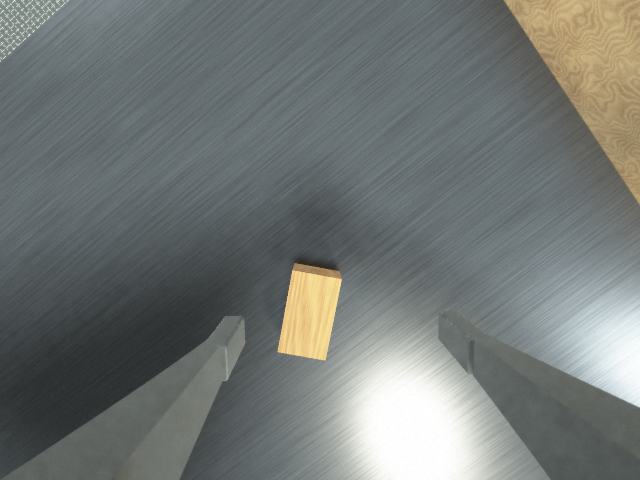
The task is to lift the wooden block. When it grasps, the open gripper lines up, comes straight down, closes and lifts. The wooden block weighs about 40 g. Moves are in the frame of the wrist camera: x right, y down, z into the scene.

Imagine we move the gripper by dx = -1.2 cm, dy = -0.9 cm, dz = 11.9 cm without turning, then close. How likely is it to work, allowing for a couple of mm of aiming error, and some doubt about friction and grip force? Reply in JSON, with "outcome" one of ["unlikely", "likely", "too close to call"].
{"outcome": "likely"}

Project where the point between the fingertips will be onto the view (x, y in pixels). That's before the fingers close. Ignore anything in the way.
[317, 279]
